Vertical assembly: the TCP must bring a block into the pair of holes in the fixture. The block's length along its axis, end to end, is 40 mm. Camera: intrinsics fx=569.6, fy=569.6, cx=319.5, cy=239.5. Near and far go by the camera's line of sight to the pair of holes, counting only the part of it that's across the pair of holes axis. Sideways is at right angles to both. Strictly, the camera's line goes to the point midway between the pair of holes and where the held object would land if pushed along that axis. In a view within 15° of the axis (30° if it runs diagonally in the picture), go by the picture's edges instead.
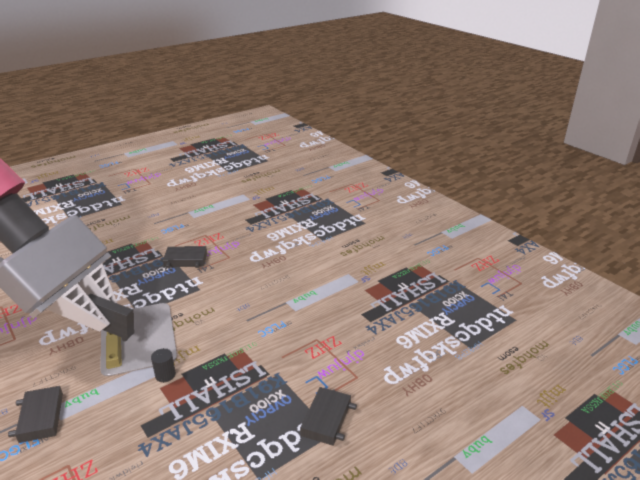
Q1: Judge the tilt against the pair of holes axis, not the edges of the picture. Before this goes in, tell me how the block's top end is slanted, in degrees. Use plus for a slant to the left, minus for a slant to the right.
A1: -8°

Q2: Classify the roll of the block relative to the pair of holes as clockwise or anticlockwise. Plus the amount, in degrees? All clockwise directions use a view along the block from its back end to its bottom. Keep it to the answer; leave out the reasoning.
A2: 52 degrees anticlockwise

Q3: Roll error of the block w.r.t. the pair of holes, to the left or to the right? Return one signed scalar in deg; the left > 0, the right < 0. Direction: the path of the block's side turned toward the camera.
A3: -52
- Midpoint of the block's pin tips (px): [109, 334]
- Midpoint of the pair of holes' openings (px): [112, 344]
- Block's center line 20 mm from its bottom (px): [109, 319]
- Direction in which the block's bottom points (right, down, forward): [-0.14, 0.84, 0.52]
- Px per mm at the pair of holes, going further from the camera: 0.6
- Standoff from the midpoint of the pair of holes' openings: 14.1 mm
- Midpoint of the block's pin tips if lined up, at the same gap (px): [109, 334]
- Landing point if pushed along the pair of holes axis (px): [112, 343]
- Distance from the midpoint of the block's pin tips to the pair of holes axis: 0.5 mm
